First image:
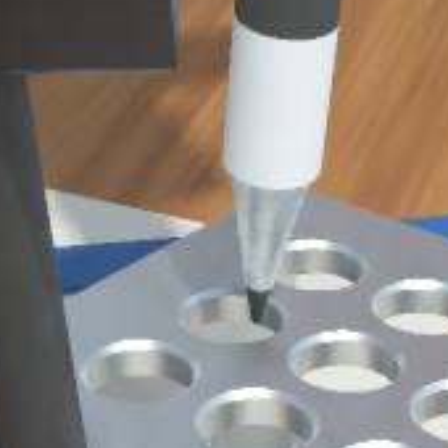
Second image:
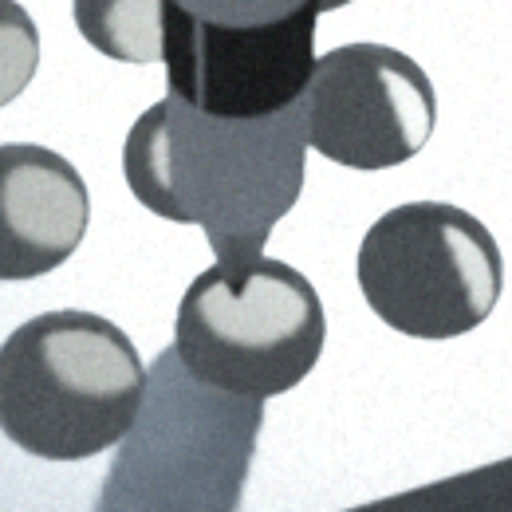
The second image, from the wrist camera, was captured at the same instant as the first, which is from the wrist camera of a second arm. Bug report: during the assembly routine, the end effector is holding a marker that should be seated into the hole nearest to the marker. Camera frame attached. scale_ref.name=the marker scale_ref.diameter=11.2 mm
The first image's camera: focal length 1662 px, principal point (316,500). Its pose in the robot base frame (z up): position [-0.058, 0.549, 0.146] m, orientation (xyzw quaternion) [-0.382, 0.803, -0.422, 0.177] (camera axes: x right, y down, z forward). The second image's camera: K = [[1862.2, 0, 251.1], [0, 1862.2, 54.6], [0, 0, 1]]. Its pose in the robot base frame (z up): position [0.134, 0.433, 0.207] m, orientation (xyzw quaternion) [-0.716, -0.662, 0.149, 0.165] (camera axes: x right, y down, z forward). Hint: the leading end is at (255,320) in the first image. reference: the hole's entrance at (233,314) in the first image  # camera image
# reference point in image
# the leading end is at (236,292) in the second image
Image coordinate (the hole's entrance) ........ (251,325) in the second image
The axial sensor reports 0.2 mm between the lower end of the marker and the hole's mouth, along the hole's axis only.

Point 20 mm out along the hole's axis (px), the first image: (234,163)
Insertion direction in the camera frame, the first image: [-0.04, 0.81, 0.58]
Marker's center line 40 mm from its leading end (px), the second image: (239,51)
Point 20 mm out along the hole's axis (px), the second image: (252,250)
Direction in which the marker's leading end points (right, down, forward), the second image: [-0.01, 0.55, 0.84]
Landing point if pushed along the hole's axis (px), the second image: (236,293)
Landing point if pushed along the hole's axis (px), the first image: (255,321)
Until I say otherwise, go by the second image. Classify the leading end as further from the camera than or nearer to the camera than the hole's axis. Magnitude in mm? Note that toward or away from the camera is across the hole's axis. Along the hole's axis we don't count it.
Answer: Further, 3 mm
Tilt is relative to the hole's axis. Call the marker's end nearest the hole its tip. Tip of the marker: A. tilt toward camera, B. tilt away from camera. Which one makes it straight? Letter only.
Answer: B
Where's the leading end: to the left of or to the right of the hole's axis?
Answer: Left
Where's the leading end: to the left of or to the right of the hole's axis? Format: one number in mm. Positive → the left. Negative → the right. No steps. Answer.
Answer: +1
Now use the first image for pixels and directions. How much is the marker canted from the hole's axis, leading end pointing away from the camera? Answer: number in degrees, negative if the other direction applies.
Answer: +6
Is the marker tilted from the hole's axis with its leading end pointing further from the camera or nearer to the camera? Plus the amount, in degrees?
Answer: Further, 6°
